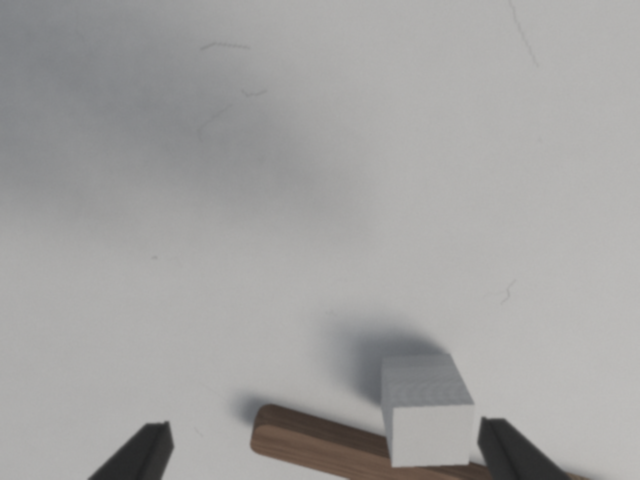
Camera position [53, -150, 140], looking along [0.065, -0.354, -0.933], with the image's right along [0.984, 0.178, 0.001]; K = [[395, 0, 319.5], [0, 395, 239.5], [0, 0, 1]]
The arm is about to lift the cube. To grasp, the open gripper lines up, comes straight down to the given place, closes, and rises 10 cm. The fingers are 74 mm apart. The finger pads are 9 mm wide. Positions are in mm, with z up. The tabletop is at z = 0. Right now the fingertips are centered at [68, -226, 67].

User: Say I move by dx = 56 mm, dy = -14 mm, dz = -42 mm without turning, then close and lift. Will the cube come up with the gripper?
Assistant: No.
